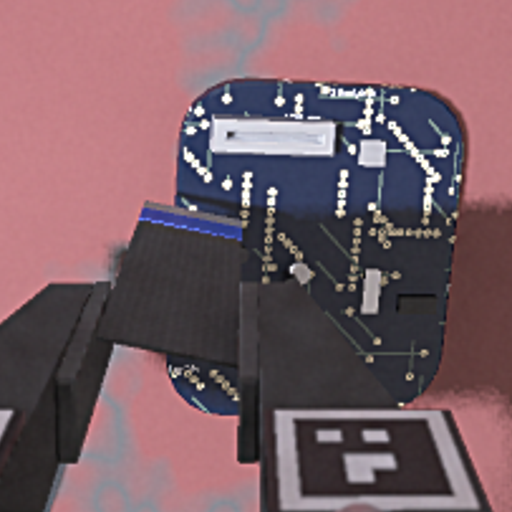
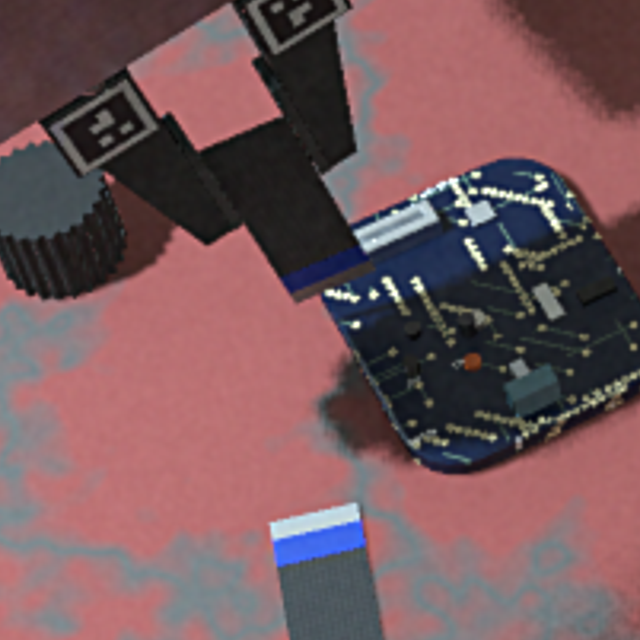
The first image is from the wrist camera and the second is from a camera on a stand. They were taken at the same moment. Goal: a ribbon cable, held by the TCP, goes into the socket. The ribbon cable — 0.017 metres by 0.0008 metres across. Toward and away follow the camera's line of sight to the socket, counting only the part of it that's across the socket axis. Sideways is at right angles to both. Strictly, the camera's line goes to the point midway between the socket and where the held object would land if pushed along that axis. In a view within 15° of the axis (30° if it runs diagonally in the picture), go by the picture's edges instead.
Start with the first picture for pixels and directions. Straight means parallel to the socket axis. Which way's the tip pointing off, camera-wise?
Away from the camera.
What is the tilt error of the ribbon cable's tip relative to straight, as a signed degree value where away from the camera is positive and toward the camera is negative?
+5°
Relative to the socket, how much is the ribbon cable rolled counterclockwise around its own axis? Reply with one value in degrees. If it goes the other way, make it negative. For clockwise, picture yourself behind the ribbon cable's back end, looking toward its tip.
-8
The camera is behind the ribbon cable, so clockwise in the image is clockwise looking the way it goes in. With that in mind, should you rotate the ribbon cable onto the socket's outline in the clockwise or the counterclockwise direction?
Rotate it in the counterclockwise direction.
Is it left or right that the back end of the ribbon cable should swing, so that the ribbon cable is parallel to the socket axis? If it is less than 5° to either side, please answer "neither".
right
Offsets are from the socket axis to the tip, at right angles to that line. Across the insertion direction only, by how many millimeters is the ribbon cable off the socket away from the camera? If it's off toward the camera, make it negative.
+2.1 mm
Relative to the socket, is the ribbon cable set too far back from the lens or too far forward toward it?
Too far back from the lens, 2.1 mm.
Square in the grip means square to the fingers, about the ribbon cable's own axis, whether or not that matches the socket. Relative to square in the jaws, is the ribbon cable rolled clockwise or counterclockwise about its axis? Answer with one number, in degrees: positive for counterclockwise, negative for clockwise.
-12
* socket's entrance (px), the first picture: (275, 138)
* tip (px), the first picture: (193, 212)
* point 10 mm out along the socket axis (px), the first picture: (286, 151)
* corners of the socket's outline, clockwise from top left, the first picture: (227, 132), (323, 135), (323, 144), (226, 141)
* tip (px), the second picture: (335, 285)
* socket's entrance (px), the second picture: (383, 230)
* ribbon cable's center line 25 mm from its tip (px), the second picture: (294, 220)
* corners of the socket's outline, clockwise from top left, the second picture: (341, 245), (421, 209), (424, 215), (344, 251)
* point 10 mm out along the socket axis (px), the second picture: (375, 200)
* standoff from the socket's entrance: 6.1 mm
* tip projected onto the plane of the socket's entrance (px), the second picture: (340, 303)
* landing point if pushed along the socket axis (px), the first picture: (189, 202)
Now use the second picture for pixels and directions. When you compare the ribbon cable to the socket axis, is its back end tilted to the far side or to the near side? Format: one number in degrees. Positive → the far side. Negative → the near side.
-2
